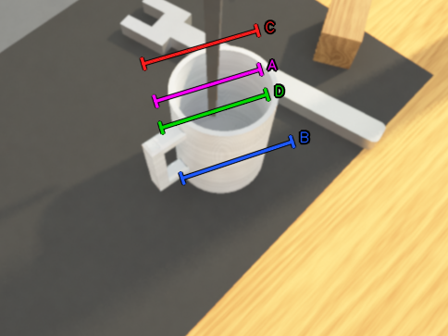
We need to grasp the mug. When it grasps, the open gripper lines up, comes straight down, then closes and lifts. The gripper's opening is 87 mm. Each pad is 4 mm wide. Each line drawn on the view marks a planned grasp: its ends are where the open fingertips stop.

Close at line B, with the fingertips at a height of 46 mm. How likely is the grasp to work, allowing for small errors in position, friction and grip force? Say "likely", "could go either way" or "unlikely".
unlikely
